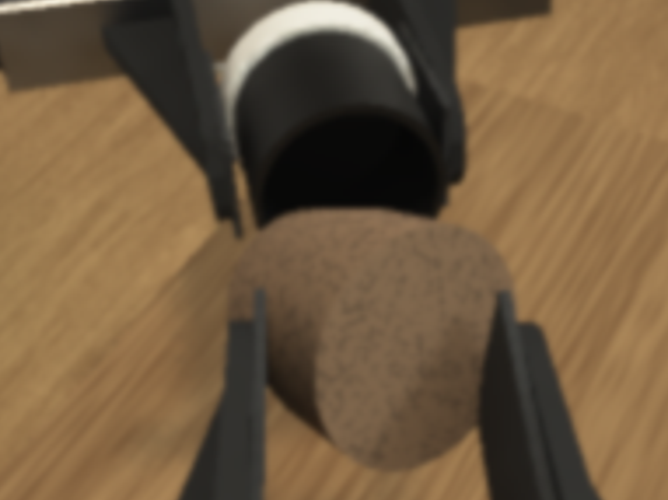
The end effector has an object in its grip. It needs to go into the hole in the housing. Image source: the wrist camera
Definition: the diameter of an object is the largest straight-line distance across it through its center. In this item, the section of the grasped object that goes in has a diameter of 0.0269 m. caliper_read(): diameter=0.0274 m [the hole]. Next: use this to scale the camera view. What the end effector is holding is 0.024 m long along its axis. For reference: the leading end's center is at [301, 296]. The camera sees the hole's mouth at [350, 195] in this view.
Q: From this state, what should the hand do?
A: Swing the object's rear end 28 degrees left and 10 degrees away from the camera, pivoting on its leading end. Shift the object 10.7 mm right and 7.8 mm away from the camera. Then slide it straight in.
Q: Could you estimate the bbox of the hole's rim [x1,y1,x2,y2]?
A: [261, 112, 438, 270]
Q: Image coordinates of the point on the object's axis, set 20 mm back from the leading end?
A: [398, 341]
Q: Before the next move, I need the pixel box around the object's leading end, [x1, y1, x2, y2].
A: [226, 211, 370, 378]
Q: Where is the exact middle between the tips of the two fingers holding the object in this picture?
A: [375, 348]
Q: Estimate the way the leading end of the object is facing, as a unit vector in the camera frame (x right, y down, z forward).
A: [-0.54, -0.33, 0.77]
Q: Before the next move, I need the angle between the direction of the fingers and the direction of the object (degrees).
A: 40 degrees
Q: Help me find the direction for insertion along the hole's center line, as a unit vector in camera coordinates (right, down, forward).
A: [-0.15, -0.66, 0.73]
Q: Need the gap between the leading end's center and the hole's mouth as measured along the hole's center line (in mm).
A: 29.8 mm
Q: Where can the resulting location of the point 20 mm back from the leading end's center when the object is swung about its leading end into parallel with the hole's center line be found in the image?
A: [329, 400]
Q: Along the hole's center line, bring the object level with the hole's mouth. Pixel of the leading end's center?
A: [268, 176]
